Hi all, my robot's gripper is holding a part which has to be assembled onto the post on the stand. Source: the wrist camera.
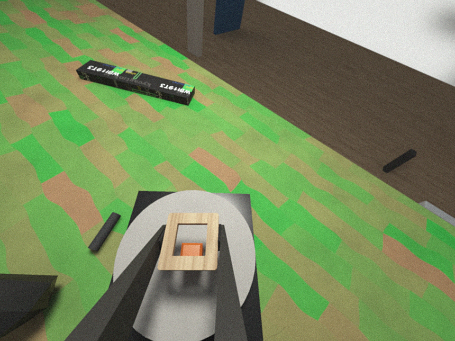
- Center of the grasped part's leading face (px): [191, 240]
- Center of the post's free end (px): [190, 253]
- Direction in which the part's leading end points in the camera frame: [0.00, 0.59, 0.81]
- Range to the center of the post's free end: 15.8 cm
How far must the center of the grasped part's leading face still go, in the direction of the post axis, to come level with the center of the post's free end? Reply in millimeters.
Can't tell exactly when looking along the axis: about 3 to 20 mm. A side view would help.
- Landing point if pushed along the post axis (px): [192, 242]
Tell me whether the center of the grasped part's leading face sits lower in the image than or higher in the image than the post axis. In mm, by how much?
8.4 mm higher
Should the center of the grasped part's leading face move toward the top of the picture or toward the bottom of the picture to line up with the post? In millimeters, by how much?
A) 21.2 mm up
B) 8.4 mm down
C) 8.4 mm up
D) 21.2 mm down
B
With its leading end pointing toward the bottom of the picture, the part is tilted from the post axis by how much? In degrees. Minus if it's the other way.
2
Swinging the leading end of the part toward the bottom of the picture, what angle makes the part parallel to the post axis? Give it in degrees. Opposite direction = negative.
-2
